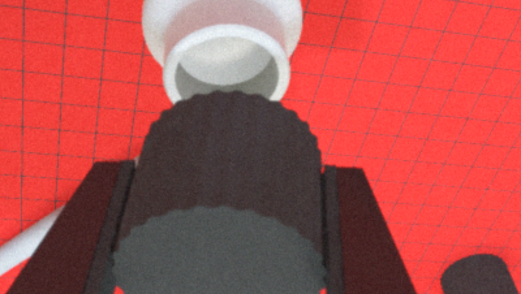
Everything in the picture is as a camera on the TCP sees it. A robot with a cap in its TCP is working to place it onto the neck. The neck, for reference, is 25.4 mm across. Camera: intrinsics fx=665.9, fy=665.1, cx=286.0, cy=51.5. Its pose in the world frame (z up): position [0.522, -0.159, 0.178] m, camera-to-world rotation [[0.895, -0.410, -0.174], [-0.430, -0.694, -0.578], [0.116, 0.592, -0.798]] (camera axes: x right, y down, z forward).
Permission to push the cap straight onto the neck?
Not yet. Swing the cap's back end 7 degrees to the right, pivoting on its leading end. Shift the cap 3.2 mm toward the viewer. Then guide it straight on.
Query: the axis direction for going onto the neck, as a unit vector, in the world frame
[0.00, 0.00, -1.00]
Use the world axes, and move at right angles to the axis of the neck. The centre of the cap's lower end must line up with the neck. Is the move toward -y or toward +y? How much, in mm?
+y, 2.9 mm
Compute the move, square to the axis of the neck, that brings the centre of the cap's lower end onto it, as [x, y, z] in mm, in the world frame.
[1.5, 2.9, 0.0]
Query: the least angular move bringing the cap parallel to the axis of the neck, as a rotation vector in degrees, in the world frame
[4, 6, 0]
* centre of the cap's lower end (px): (232, 158)
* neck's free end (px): (227, 78)
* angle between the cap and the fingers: 0 degrees
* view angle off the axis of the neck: 39 degrees
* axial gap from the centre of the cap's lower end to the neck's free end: 19.0 mm
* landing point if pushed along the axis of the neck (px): (227, 91)
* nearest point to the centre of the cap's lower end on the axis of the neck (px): (232, 145)
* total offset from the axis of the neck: 3.2 mm
